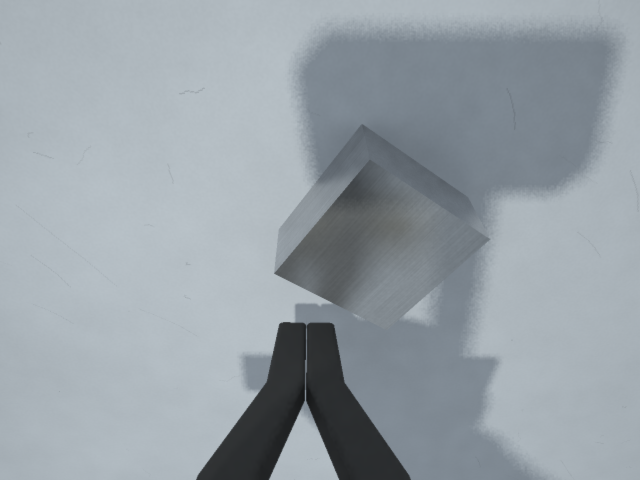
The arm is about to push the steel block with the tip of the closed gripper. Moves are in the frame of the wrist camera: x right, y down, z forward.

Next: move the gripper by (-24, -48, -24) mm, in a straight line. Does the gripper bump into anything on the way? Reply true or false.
true
